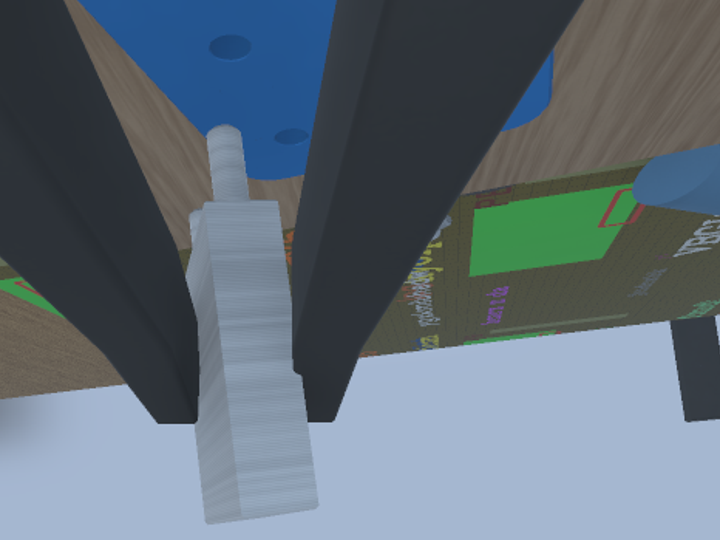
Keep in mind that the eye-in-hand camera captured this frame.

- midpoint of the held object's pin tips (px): [211, 176]
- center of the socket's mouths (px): [264, 98]
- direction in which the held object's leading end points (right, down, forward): [-0.13, -0.98, 0.14]
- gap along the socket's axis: 9.2 mm
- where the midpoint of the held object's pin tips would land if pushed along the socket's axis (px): [207, 121]
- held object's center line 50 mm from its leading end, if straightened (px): [233, 497]
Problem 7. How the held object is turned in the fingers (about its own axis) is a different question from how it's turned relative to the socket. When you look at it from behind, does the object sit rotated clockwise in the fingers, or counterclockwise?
clockwise
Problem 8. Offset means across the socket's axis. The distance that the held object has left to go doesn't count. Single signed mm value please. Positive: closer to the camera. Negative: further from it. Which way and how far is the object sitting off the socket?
-5.7
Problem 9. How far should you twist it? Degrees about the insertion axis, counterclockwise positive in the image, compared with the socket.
+31
